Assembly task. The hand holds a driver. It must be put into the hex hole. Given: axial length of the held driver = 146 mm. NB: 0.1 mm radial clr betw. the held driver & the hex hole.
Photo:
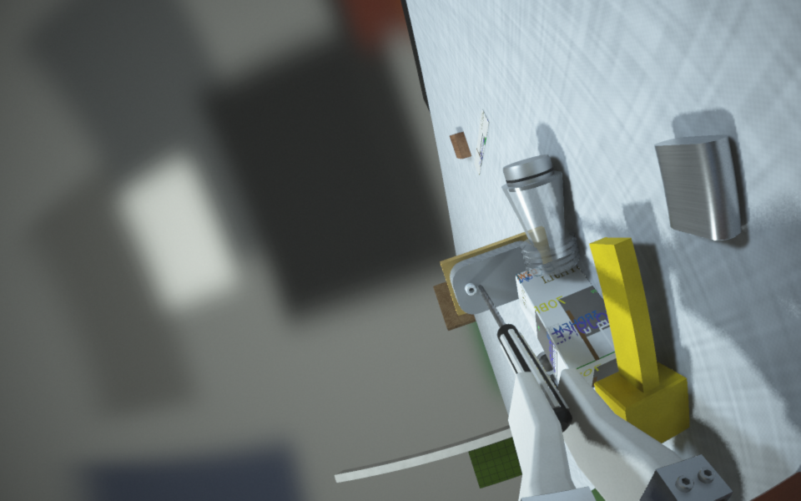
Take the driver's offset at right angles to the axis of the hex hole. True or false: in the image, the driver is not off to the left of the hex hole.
True
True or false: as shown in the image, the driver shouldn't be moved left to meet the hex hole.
False
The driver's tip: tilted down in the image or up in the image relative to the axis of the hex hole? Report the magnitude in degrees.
Up, 1°
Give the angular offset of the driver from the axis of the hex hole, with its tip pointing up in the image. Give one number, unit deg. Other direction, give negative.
1
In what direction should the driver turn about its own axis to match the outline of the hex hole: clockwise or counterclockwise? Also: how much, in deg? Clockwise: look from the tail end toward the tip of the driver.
Unclear from this view: somewhere between 8° clockwise and 35° counterclockwise. A closer look or another angle would help.
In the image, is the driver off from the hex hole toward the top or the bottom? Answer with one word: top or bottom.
top
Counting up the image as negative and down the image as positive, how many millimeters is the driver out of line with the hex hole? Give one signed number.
-3.9 mm
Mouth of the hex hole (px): (471, 290)
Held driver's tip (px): (479, 287)
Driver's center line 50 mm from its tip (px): (497, 316)
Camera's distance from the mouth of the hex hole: 26.3 cm
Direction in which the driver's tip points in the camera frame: [0.00, -0.24, 0.97]
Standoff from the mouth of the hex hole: 4.5 mm
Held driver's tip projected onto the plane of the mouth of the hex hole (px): (478, 285)
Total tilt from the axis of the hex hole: 1°
